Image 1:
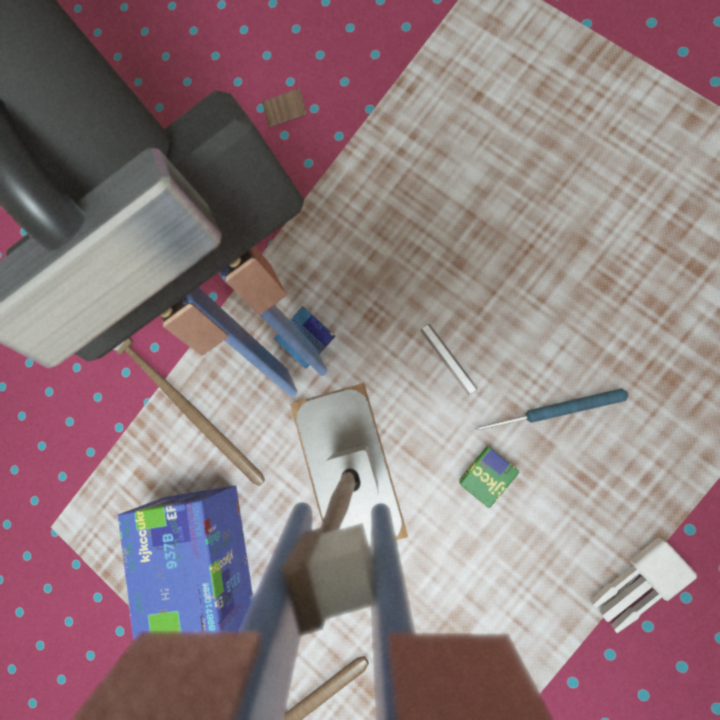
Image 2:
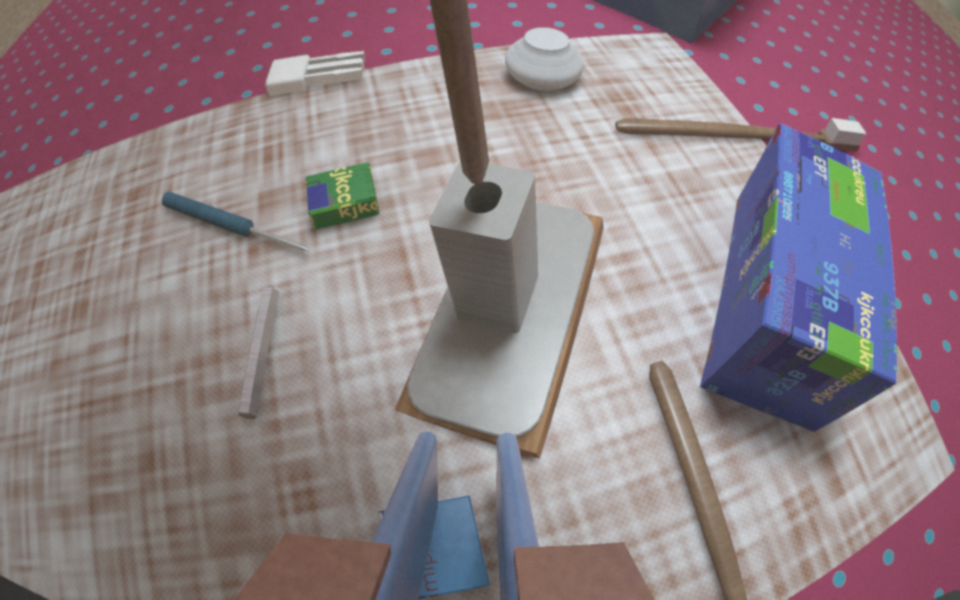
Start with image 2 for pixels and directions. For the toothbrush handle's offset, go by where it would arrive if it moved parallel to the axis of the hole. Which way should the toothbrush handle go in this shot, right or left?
It should go right.
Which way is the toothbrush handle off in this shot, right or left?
It's off to the left.
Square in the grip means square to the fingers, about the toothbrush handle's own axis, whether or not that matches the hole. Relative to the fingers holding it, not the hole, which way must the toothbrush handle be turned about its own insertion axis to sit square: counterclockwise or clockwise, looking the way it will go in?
Clockwise
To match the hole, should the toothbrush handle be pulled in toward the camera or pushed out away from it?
Pushed out
